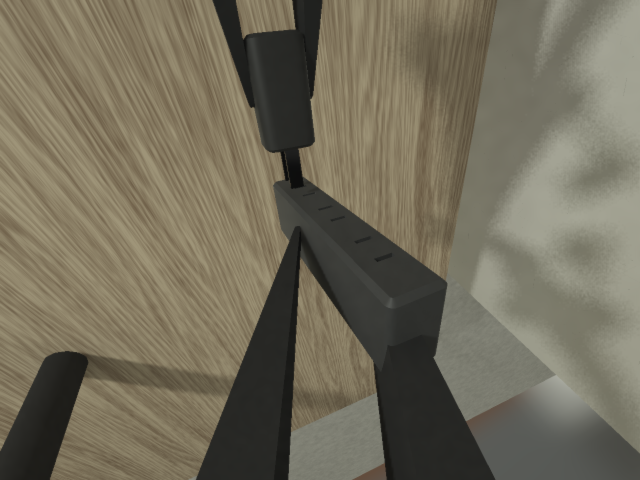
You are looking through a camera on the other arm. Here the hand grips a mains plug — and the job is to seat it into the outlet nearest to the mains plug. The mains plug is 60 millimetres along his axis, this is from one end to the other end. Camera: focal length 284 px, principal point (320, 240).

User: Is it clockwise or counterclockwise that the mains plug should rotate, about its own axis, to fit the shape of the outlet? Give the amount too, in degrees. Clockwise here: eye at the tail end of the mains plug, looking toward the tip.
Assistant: Counterclockwise, 5°

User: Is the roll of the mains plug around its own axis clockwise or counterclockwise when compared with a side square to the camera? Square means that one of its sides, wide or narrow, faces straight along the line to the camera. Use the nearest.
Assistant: Counterclockwise

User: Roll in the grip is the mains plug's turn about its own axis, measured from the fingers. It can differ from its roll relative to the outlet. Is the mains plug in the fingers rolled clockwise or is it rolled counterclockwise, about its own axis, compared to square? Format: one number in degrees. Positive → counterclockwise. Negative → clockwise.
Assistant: 2

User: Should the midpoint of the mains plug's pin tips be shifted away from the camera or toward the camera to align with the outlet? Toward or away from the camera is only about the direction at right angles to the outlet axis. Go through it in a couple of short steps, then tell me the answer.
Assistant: Tip at (294, 183), outlet at (304, 190)
Gap along the axis ≈ 5.7 mm
Pushed straight in, it lands at (295, 194)
Its miss has a component of 2.5 px toward the camera
Scale that way ≈ 0.69 px/mm
Offset = 2.5 / 0.69 = 3.6 mm
So: Away

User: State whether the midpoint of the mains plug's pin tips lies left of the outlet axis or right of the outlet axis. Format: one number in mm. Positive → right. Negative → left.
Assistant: -4.9

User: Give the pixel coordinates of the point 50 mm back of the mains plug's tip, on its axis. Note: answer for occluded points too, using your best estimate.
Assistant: (275, 66)

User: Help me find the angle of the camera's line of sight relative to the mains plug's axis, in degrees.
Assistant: 71°

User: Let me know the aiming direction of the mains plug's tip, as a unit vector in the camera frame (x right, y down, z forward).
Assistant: [0.11, 0.85, 0.52]

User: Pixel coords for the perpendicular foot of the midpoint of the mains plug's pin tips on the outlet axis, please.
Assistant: (303, 179)

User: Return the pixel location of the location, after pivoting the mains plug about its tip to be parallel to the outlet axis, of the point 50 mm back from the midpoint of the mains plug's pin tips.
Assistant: (276, 66)
